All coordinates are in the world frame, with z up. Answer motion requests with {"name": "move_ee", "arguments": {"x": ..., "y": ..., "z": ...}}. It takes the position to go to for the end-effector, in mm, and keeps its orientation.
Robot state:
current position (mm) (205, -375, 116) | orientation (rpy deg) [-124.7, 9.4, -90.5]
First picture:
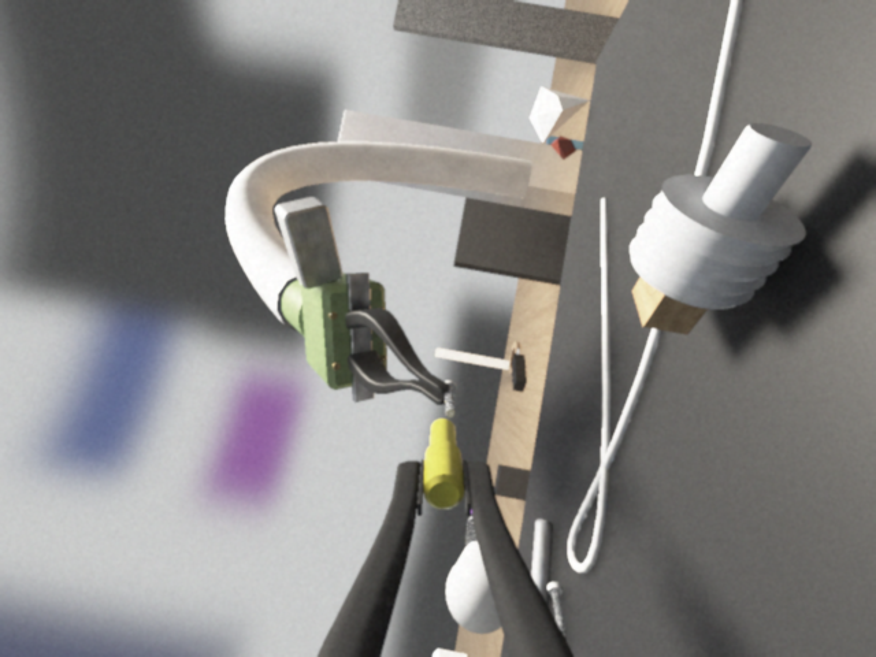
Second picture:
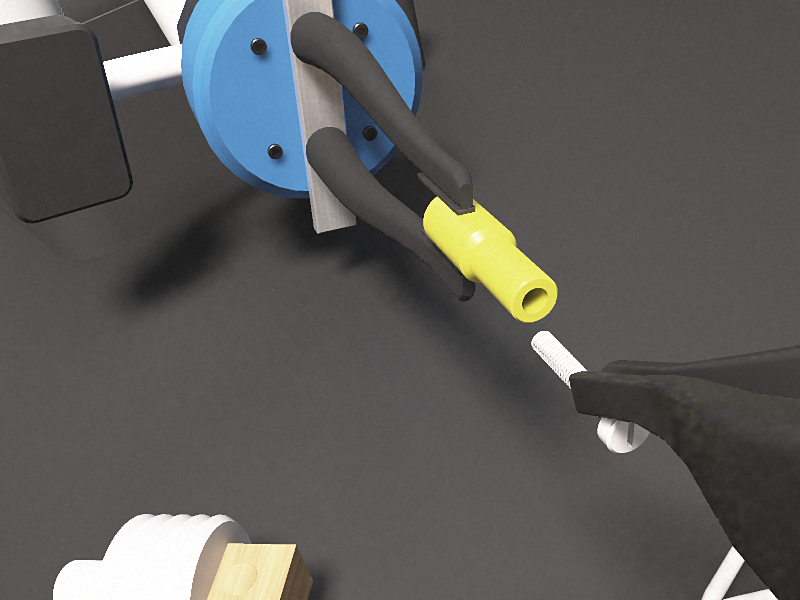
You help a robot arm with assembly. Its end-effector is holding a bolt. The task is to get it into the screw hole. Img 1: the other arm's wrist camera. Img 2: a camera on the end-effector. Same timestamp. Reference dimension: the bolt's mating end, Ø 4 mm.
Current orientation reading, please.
[-124.7, 9.4, -90.5]
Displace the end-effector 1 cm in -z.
{"name": "move_ee", "arguments": {"x": 205, "y": -375, "z": 106}}
